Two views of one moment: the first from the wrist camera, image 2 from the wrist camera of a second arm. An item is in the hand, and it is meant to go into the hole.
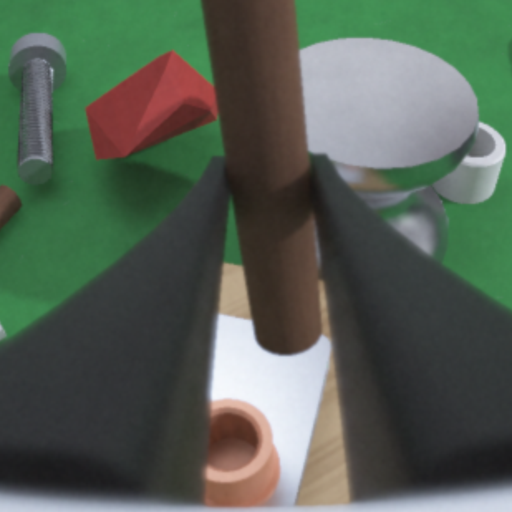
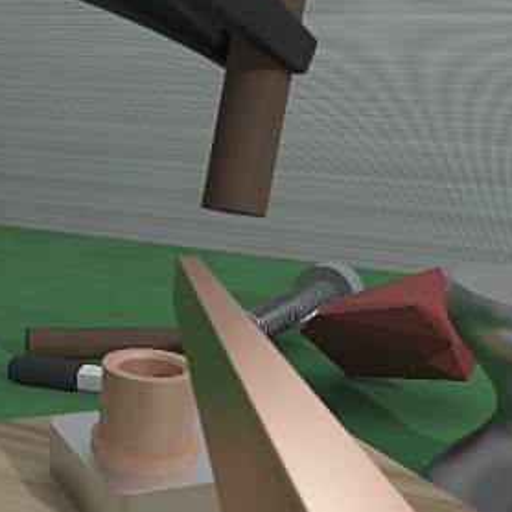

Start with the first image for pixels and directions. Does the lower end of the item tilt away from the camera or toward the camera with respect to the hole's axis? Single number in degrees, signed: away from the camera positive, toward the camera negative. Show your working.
Lower end at (288, 331)
50 mm back along its center line: (265, 148)
If it were straight, that would be at (289, 181)
The difference has a component of 39.9 px away from the camera
At about 3.62 px/mm, that's 39.9 / 3.62 = 11.0 mm
Its top leans asin(11.0 / 50) = 13° that way, so its lower end points toward the camera
Answer: -13
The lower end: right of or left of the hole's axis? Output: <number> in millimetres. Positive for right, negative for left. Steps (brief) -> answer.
Lower end at (288, 331), hole at (226, 438)
Gap along the axis ≈ 46.1 mm
Pushed straight in, it lands at (287, 414)
Its miss has a component of 62.5 px right
Scale that way ≈ 3.4 px/mm
Offset = 62.5 / 3.4 = 18.4 mm
Answer: 18.4
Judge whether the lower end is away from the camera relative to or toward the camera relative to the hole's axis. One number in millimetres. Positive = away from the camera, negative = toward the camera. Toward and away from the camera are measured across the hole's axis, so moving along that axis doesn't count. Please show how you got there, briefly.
The first image: lower end at (288, 331), hole at (226, 438)
The second image: lower end at (232, 212), hole at (150, 364)
Let g be the gap along the axis, d the offset away from the first image's camera, and s the offset to the right in the first image
s ≈ 18.3 mm
In the first image it looks 22.7 mm out along the axis: 0.4 g + 0.91 d - 0.11 s = 22.7
In the second image it looks 40.9 mm out along the axis: 0.94 g + 0.24 d - 0.23 s = 40.9
Solving: g = 46.2 mm, d = 6.8 mm
Answer: 6.8
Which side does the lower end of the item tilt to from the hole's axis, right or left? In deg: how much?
Right, 4°
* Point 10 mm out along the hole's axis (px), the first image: (223, 424)
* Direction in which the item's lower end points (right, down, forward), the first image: [0.11, 0.84, 0.54]
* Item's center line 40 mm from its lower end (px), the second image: (261, 57)
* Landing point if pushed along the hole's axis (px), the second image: (216, 380)
